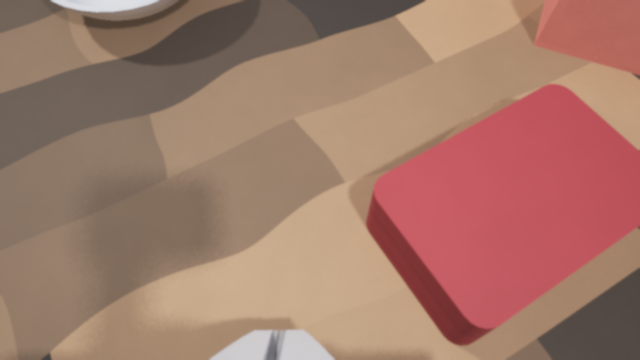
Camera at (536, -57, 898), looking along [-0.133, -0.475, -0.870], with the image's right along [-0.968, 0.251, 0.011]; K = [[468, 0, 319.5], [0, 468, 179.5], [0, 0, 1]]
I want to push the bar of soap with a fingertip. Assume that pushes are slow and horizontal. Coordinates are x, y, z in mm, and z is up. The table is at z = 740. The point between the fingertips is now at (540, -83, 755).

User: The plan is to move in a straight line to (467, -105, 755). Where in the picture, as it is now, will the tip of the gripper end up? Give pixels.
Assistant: (480, 224)

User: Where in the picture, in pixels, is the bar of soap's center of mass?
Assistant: (510, 206)

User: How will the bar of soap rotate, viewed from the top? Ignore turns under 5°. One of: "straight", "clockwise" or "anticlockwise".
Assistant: straight

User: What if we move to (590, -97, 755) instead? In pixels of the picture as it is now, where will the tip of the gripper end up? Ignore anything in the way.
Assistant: (102, 345)

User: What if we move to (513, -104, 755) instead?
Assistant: (348, 260)

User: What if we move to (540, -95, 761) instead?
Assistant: (269, 305)

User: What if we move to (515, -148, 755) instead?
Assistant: (310, 148)
